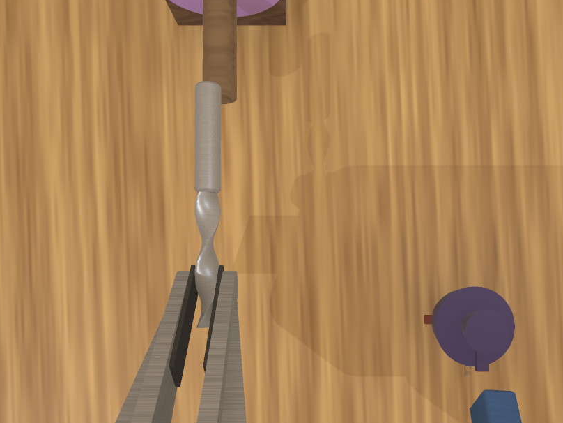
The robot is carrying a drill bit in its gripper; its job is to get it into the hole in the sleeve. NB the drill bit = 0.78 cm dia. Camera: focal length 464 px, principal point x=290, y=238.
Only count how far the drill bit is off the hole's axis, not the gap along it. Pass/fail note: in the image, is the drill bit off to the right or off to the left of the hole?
Off to the left

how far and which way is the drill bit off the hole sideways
4 mm left

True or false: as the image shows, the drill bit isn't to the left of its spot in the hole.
False

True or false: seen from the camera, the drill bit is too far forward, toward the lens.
True
